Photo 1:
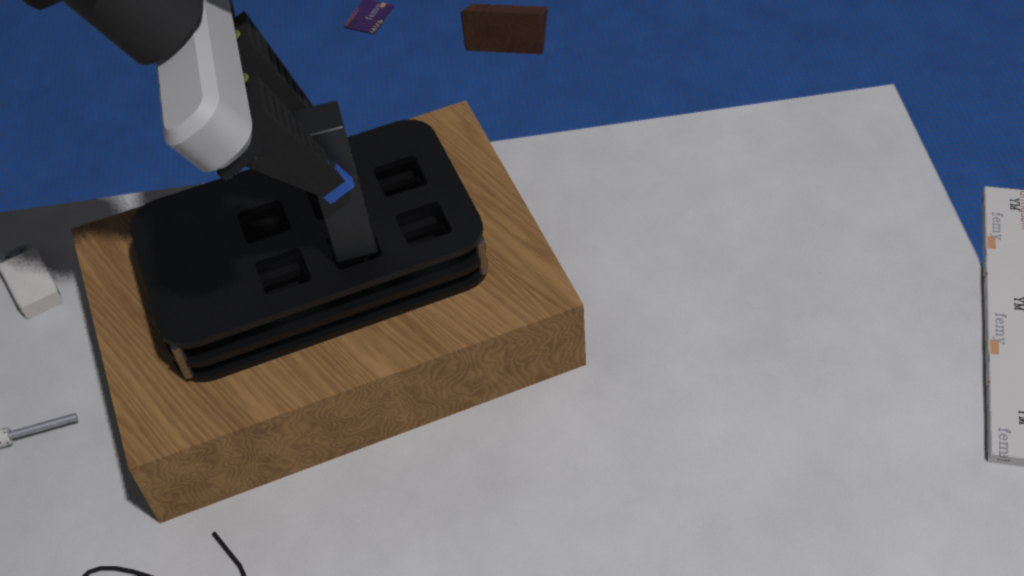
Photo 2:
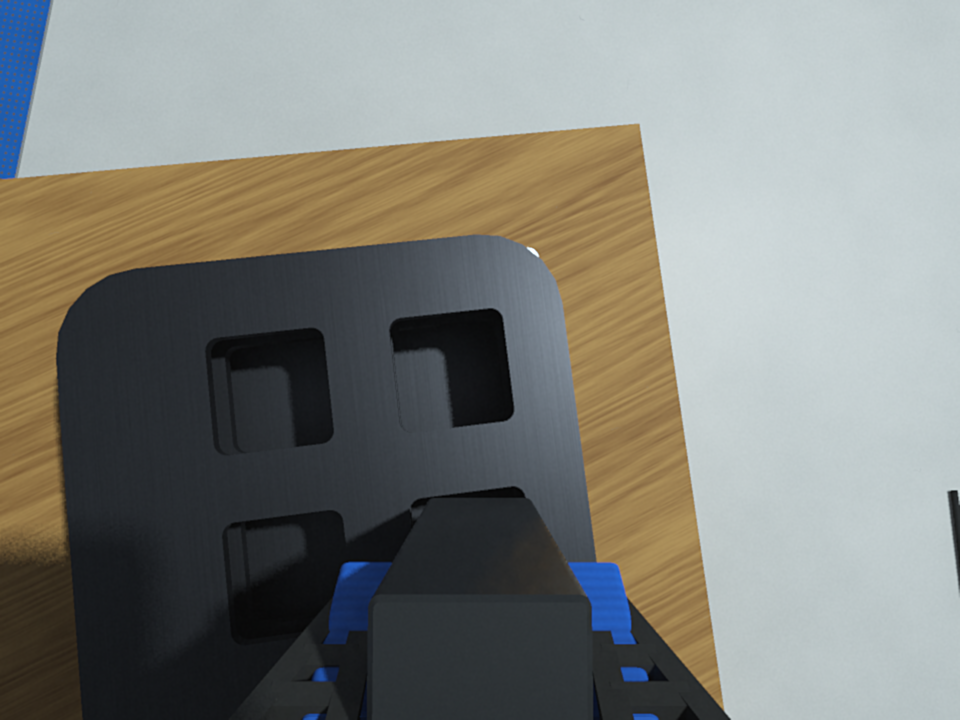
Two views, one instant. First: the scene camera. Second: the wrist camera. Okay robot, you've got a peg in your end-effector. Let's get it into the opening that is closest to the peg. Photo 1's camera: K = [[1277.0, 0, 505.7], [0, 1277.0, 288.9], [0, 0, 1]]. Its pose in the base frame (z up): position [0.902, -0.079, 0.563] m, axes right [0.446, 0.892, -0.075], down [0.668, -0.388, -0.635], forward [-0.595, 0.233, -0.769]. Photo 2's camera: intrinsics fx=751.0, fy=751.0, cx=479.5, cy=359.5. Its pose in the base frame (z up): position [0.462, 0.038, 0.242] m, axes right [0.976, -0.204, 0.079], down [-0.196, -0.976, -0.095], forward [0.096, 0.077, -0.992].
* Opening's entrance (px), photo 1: (354, 247)
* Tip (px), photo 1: (354, 243)
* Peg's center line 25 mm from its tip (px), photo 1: (343, 207)
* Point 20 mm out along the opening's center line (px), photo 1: (347, 220)
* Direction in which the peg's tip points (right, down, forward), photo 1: [0.12, 0.68, 0.72]
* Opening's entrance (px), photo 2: (473, 551)
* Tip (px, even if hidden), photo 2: (480, 551)
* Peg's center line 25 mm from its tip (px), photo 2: (480, 578)
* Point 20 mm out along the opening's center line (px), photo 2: (481, 568)
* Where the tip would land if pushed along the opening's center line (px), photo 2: (478, 548)
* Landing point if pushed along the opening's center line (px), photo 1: (355, 248)
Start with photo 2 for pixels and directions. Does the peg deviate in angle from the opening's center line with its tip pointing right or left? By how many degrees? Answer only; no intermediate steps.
5 deg right
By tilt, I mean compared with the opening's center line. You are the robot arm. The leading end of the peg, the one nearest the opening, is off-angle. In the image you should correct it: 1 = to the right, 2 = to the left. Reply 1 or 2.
2
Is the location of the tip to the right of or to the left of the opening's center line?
Right
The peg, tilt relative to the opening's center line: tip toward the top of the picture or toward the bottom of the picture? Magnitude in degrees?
1 deg up
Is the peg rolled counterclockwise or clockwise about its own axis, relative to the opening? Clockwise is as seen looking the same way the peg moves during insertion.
Clockwise
